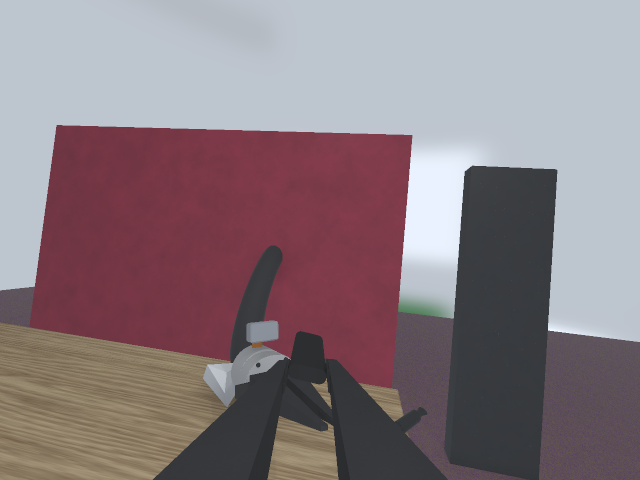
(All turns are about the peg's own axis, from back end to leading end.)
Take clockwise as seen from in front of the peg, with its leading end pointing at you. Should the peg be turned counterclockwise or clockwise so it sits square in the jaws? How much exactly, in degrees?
clockwise, 14°

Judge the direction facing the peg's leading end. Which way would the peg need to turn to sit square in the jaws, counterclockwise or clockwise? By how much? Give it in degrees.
clockwise, 14°

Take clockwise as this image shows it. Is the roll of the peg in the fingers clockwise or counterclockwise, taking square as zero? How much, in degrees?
clockwise, 14°
